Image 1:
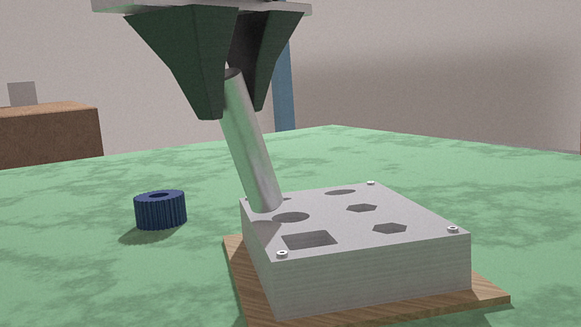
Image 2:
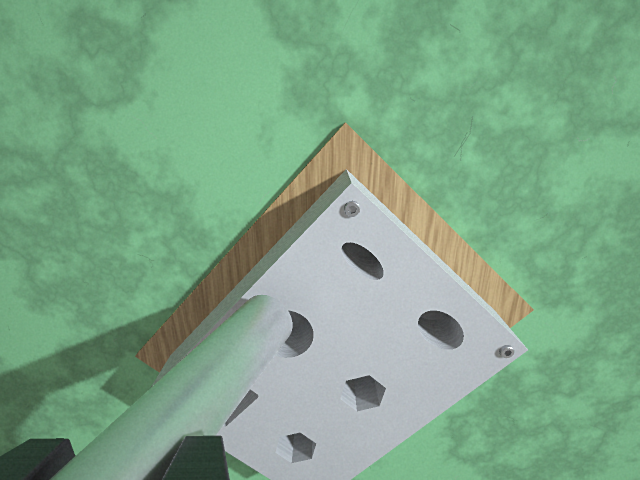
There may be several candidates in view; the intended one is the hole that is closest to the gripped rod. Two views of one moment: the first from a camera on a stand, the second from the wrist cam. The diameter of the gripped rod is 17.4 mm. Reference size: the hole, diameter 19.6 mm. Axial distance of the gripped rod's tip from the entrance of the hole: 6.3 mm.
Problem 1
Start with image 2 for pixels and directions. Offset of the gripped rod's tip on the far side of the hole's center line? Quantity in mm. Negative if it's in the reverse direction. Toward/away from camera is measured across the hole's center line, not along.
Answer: -9.7
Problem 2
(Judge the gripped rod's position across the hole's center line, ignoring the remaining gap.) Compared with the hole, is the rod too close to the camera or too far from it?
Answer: Too close
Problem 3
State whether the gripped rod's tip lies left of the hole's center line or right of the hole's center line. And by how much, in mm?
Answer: Left, 6.5 mm
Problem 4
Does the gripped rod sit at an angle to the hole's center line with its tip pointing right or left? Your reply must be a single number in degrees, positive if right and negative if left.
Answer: +19
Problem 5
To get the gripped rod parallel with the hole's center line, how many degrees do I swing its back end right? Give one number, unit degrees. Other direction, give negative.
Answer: +19
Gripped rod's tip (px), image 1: (267, 205)
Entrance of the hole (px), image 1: (290, 217)
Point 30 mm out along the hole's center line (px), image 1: (286, 159)
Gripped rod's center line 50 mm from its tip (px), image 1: (237, 117)
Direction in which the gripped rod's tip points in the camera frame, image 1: [0.27, 0.87, 0.42]
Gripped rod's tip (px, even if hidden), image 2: (268, 317)
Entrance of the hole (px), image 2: (285, 334)
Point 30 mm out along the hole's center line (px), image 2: (274, 401)
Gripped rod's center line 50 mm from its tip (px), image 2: (151, 447)
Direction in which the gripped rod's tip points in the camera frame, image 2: [0.33, -0.31, 0.89]
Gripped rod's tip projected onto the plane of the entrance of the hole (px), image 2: (271, 307)
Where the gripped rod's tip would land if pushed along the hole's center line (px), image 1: (268, 217)
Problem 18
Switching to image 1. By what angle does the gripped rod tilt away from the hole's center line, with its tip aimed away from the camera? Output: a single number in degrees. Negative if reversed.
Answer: +15
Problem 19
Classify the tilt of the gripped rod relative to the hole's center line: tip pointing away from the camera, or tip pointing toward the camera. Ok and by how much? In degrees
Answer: Away, 15°
